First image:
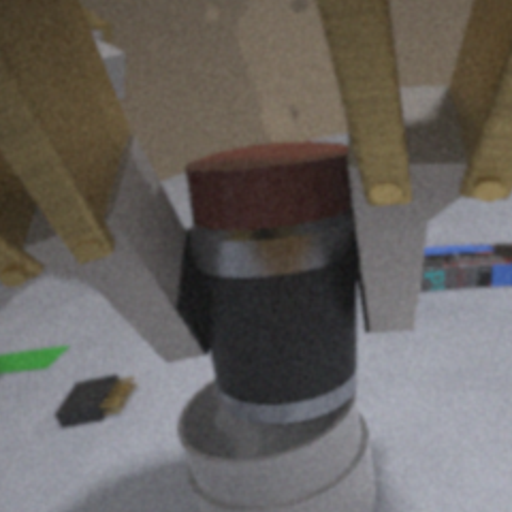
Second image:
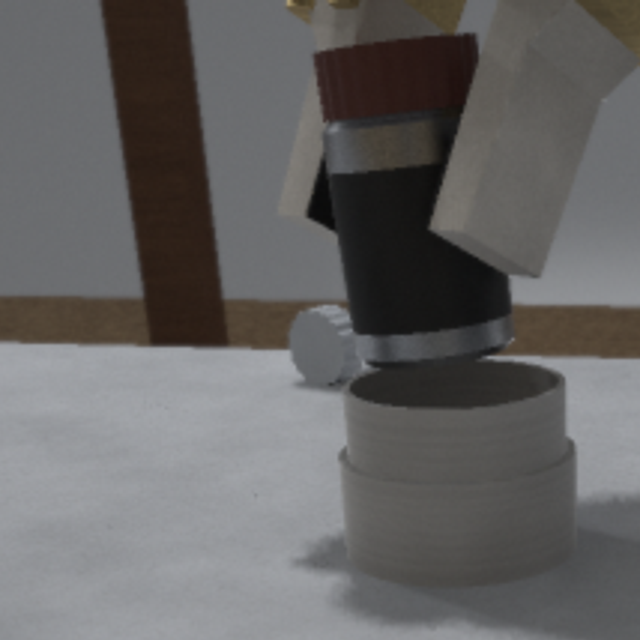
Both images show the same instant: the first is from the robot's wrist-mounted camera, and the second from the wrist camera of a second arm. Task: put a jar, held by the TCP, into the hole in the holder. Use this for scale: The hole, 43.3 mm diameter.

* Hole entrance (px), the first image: (264,403)
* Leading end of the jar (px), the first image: (288,390)
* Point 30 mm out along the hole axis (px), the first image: (238,300)
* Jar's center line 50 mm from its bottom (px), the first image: (271,192)
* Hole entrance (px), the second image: (454,382)
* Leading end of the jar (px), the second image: (437,354)
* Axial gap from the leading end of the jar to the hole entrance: 4.5 mm
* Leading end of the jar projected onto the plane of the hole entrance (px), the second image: (438,376)
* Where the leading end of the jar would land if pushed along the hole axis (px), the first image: (291,404)
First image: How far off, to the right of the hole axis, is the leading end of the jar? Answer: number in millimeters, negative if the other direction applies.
6.4
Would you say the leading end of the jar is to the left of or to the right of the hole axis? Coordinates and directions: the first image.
Right
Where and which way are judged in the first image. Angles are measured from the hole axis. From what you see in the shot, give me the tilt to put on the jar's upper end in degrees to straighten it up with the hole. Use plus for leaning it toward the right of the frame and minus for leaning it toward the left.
-5°
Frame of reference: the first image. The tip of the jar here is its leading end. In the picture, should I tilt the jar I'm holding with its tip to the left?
No
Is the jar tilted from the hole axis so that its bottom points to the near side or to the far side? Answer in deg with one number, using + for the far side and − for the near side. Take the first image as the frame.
0
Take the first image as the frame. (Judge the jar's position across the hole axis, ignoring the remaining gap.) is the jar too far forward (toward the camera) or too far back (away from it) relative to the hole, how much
too far forward, 3.9 mm
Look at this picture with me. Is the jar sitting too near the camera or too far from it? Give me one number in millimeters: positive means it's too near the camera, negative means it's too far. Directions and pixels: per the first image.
+3.9 mm
